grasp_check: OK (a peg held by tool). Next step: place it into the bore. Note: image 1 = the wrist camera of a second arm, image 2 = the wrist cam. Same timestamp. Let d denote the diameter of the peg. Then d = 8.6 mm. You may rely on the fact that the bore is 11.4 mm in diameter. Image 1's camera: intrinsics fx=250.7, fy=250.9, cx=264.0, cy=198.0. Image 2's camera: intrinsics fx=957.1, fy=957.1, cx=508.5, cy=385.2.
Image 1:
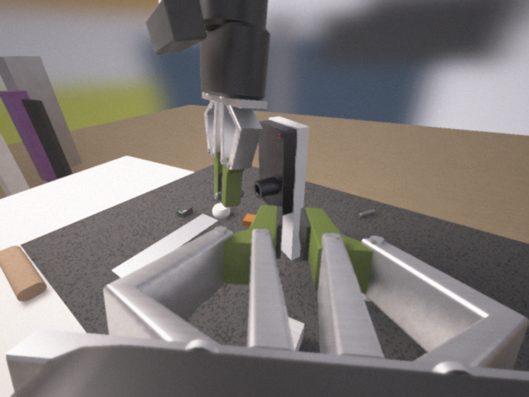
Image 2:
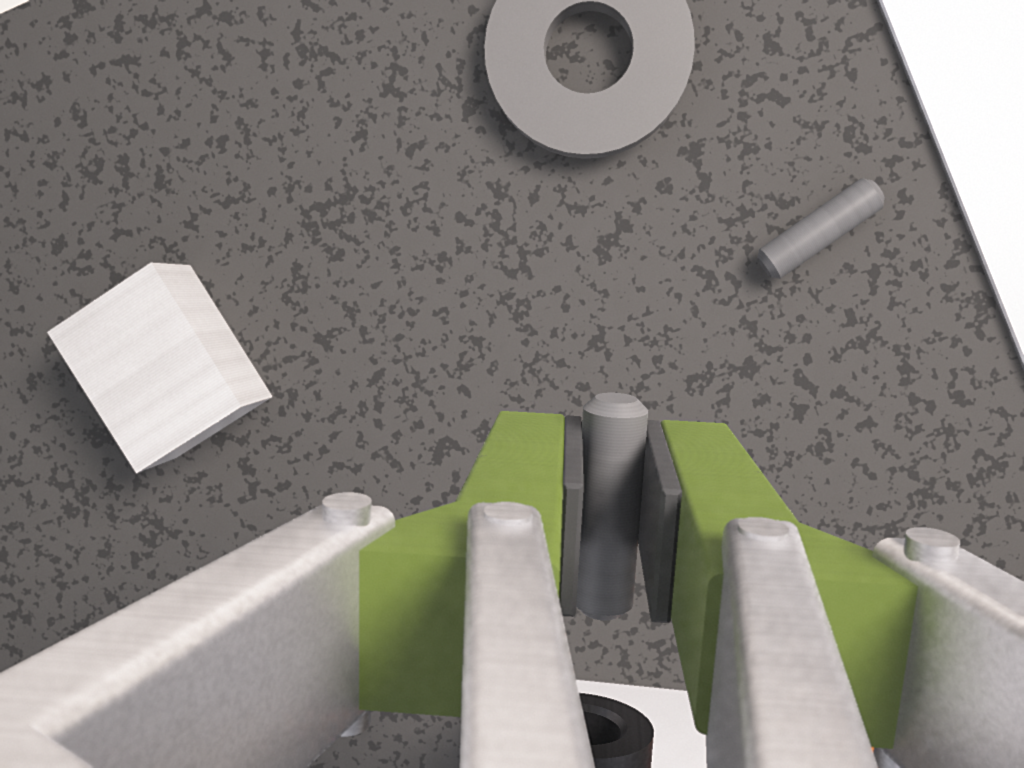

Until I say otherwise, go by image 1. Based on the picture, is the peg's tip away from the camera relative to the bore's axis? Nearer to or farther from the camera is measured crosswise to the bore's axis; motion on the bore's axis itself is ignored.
yes

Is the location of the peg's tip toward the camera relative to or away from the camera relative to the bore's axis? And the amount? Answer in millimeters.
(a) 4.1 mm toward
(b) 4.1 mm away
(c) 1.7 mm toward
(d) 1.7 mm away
d

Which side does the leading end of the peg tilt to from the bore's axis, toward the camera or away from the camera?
away

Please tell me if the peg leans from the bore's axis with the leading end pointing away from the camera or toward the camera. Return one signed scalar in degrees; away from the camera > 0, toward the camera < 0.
4.6

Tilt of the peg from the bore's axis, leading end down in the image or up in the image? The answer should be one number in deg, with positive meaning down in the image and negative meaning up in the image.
6.8

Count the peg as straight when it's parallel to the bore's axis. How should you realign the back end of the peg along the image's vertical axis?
Tilt it down
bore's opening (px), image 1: [257, 190]
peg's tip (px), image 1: [243, 193]
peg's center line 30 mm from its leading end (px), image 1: [216, 196]
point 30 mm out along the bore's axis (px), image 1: [231, 196]
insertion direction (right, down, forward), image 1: [0.88, -0.25, 0.42]
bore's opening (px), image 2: [581, 722]
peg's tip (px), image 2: [601, 610]
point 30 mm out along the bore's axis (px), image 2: [596, 515]
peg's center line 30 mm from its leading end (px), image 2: [615, 404]
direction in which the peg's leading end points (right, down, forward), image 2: [-0.04, 0.97, 0.24]
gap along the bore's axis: 16.4 mm
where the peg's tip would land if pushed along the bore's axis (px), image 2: [593, 722]
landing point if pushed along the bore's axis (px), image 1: [256, 189]
